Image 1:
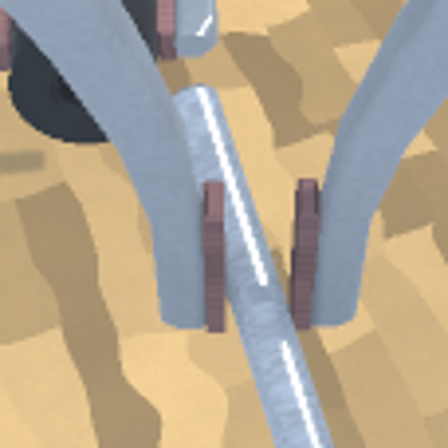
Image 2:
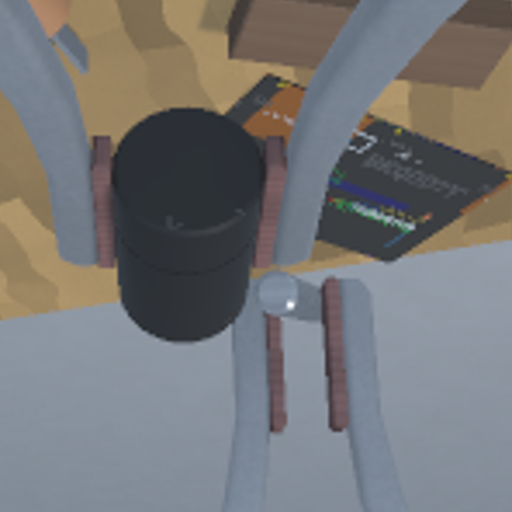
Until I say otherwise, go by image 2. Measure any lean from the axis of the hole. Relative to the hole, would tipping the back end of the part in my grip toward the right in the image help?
No

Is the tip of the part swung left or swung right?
It's swung left.

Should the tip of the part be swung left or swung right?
It should be swung right.

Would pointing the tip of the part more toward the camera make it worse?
Yes

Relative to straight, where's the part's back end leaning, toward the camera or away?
It's leaning away from the camera.

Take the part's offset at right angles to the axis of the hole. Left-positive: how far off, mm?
-10.6 mm
